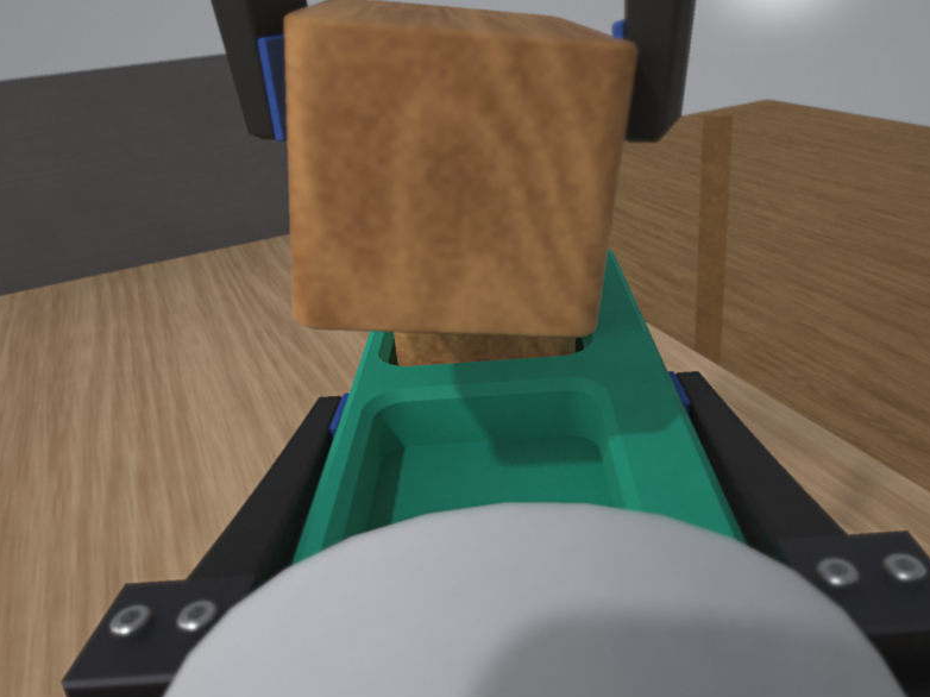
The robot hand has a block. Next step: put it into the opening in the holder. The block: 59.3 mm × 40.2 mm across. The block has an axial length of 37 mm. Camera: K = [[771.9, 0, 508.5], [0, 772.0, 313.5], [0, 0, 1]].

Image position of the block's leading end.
(442, 256)
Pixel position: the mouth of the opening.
(484, 481)
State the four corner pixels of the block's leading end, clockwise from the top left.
(336, 200), (535, 211), (597, 338), (292, 328)
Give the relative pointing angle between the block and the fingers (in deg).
9
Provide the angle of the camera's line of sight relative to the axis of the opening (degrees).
54
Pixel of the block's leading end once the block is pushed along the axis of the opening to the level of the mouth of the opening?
(461, 435)
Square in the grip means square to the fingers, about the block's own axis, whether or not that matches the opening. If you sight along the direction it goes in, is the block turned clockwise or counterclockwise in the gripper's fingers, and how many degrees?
Counterclockwise, 27 degrees
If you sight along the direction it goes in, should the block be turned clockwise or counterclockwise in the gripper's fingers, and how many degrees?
Clockwise, 27 degrees
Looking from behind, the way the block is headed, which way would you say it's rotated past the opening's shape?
Counterclockwise.
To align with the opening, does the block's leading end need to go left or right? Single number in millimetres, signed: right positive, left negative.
3.2
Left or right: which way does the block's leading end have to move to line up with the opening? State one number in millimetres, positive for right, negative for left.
3.2
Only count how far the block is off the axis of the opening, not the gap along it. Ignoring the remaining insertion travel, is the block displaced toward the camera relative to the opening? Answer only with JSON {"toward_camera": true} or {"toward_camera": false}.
{"toward_camera": false}
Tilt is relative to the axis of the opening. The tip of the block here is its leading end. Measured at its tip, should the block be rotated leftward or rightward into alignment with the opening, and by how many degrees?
Rightward, 9°
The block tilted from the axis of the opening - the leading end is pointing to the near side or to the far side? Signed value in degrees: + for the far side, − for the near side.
1
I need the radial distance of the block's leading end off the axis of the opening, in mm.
15.1
